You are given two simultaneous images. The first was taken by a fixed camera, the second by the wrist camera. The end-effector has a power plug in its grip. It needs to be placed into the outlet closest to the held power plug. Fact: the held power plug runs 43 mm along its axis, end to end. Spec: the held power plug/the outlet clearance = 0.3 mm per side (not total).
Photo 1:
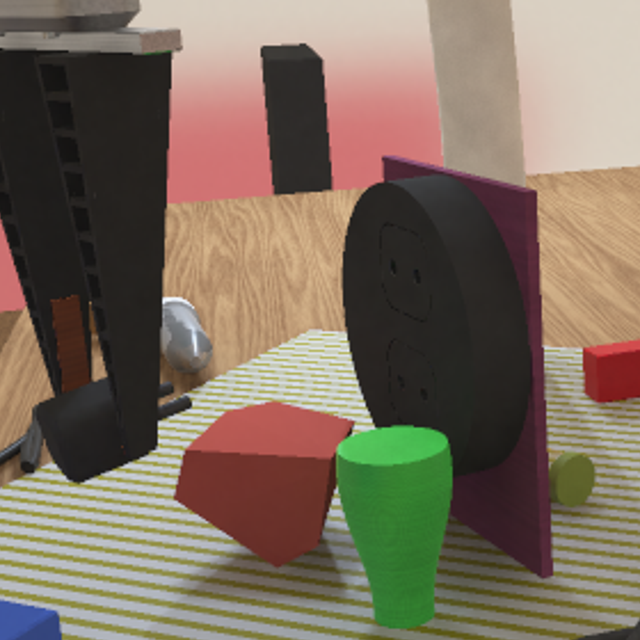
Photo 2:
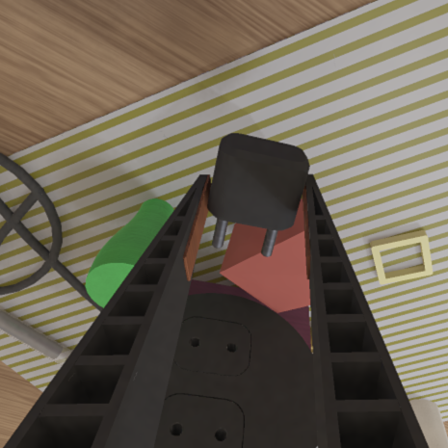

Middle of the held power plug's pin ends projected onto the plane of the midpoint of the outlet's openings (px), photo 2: [208, 371]
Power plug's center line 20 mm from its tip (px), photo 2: [252, 204]
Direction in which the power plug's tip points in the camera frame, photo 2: [-0.25, 0.91, 0.34]
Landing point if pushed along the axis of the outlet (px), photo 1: [409, 348]
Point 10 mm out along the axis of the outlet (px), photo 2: [217, 332]
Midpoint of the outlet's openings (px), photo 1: [412, 389]
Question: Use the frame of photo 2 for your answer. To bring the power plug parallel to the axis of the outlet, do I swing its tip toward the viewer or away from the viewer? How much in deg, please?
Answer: Away, 11°
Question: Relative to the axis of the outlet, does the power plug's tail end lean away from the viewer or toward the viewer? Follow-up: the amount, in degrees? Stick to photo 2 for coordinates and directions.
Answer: Away, 11°
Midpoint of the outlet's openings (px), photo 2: [213, 344]
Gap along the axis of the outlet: 82 mm
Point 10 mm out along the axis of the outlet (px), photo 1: [386, 394]
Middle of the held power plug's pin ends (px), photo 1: [181, 393]
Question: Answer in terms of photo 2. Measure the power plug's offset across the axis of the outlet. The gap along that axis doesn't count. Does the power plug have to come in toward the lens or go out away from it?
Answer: out
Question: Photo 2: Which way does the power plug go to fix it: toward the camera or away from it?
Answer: Away from the camera, 15 mm.
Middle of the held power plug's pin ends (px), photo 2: [241, 250]
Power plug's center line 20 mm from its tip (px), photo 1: [121, 417]
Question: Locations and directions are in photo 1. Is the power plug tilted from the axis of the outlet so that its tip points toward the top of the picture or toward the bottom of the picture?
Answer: Up
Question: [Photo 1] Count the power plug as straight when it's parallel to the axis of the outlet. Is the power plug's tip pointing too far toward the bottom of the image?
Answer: No
